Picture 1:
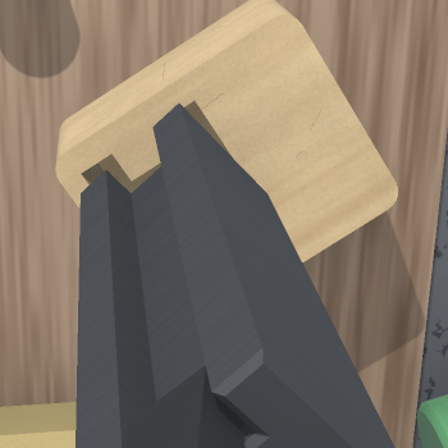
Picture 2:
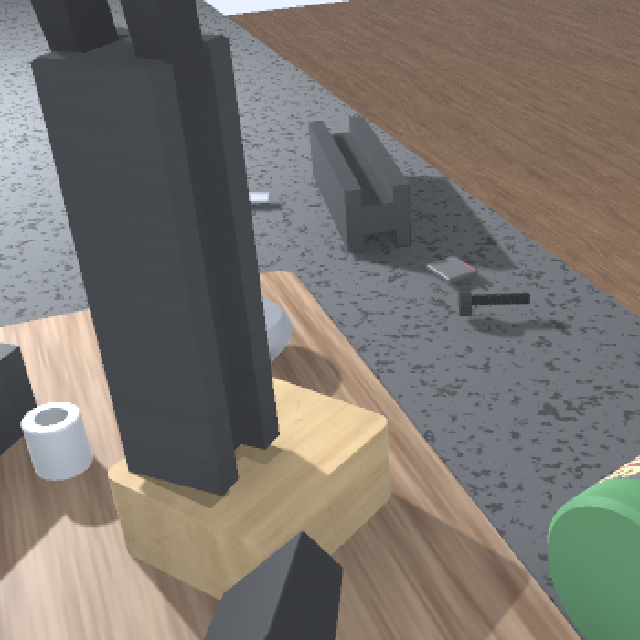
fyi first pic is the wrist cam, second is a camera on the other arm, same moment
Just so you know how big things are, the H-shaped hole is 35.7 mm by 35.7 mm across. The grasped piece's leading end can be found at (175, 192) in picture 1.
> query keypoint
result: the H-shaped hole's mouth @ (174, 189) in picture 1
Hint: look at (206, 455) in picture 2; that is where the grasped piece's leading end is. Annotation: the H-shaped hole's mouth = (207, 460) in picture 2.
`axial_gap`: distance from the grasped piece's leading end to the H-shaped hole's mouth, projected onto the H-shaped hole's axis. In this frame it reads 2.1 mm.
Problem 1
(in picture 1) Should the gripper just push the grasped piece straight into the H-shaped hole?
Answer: Not yet. Roll the grasped piece 10.1° clockwise, as seen from its rear end. Then slide it straight in.
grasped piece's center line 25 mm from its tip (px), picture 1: (183, 228)
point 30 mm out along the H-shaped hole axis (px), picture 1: (184, 233)
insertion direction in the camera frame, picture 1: [-0.12, -0.33, 0.94]
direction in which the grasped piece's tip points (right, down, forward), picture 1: [-0.12, -0.33, 0.94]
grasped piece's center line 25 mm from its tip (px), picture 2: (194, 390)
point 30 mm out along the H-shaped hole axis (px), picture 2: (193, 383)
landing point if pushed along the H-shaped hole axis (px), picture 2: (207, 460)
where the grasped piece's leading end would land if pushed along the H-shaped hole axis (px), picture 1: (174, 189)

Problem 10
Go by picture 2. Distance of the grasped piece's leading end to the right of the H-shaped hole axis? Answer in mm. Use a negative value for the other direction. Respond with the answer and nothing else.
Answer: 0.0
